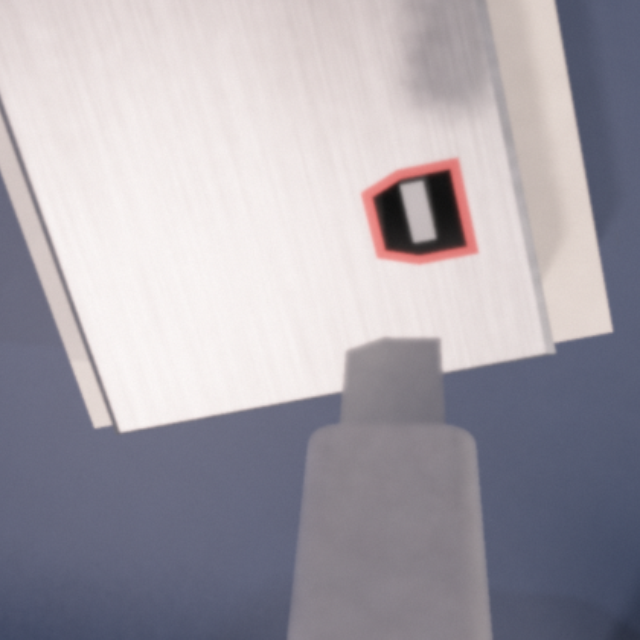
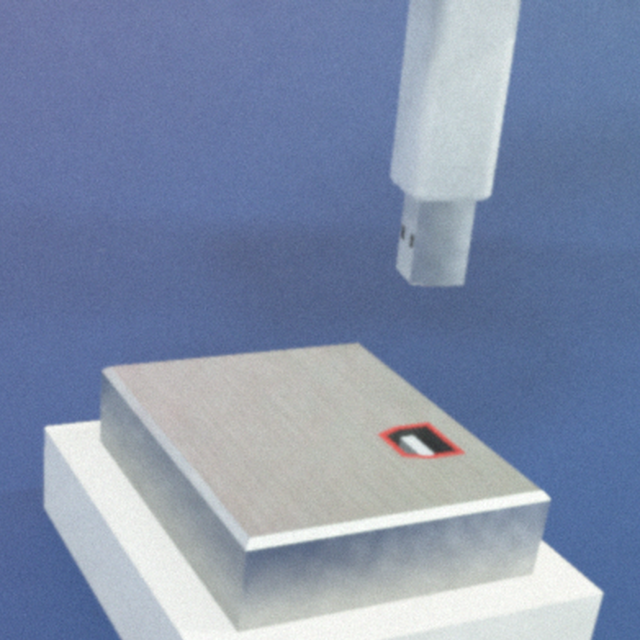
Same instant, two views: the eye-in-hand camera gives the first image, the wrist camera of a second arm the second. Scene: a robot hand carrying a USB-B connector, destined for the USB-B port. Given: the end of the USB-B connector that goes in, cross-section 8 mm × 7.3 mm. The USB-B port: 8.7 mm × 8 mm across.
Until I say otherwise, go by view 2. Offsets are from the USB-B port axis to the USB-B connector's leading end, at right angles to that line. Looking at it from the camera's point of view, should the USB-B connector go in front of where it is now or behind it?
behind
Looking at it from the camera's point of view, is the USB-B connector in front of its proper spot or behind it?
front
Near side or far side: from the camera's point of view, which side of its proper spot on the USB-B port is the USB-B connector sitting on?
Near side
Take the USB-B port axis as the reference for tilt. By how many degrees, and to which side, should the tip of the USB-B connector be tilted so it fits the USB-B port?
2° to the left
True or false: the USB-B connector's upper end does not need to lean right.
false
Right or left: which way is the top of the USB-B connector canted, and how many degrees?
Left, 2 degrees
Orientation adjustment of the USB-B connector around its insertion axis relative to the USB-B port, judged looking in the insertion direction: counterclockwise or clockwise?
counterclockwise
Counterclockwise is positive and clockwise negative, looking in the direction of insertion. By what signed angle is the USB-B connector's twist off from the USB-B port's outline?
-11°
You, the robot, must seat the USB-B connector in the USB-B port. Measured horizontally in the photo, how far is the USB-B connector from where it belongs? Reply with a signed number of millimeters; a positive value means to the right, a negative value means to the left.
-2.6 mm
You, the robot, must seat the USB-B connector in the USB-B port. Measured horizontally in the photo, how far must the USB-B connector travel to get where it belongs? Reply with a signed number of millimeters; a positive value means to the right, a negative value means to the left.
+2.6 mm
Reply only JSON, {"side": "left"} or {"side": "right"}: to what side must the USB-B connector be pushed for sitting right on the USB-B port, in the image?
{"side": "right"}
